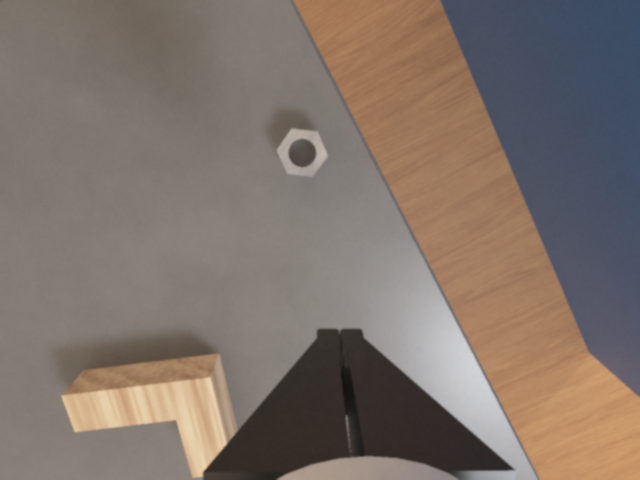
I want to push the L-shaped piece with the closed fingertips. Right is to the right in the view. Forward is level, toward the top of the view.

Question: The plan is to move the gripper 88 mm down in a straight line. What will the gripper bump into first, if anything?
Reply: Nothing
